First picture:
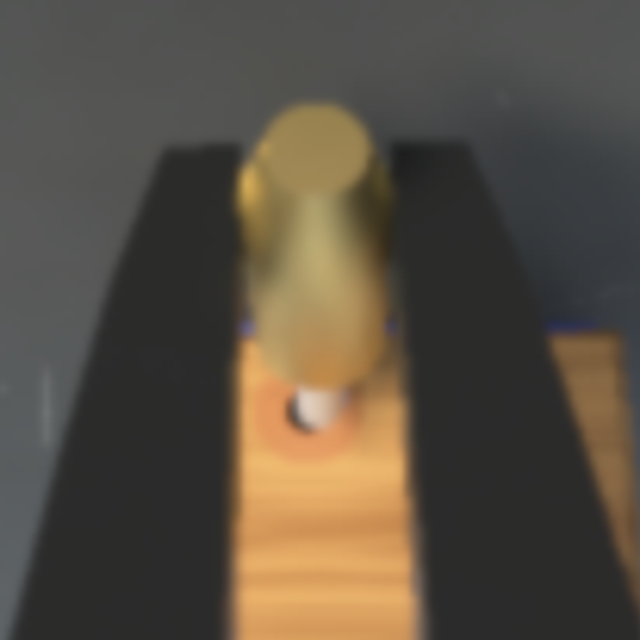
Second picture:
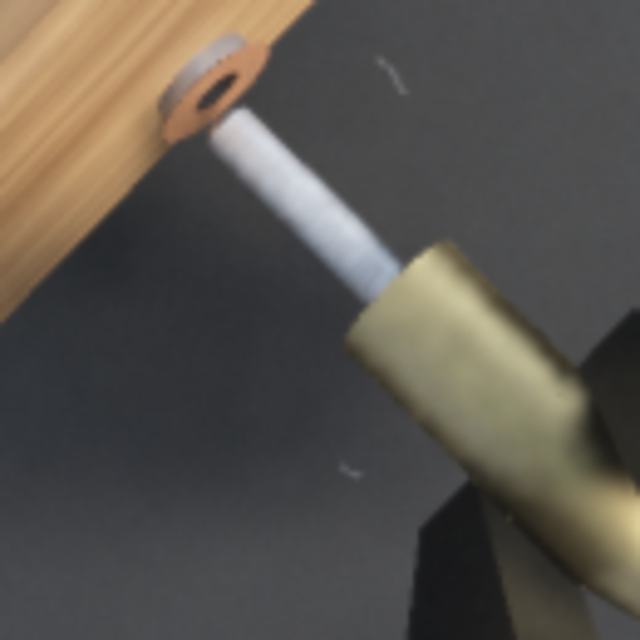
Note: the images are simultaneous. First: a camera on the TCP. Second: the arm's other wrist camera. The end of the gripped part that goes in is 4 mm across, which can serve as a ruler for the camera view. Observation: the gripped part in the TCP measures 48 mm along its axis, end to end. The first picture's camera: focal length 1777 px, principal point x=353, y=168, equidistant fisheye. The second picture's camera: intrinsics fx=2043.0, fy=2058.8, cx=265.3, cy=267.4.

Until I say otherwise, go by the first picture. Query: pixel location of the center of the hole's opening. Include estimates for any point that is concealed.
x=307, y=411
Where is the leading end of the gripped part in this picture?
x=321, y=409
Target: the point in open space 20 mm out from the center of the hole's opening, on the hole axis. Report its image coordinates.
x=314, y=324
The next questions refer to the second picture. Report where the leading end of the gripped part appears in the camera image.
x=222, y=122
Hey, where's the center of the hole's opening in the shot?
x=216, y=91
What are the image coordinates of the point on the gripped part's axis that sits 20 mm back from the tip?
x=415, y=315
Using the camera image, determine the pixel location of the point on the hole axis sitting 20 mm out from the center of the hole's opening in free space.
x=399, y=290
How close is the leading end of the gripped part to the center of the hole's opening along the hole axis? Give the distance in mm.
2.1 mm
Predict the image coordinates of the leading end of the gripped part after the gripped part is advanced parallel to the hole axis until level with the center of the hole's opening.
x=203, y=101
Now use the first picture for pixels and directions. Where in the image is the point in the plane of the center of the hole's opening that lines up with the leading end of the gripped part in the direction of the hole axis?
x=320, y=417
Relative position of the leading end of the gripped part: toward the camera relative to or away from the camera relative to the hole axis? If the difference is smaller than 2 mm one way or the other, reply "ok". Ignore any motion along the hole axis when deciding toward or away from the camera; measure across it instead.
ok
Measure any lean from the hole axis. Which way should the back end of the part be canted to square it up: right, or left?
It should be canted right.
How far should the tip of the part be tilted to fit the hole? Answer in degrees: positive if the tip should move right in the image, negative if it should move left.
-2°
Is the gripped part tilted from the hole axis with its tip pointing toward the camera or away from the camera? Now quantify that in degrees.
0°
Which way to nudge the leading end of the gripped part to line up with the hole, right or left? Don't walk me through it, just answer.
Left
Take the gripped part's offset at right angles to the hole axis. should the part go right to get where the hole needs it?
no
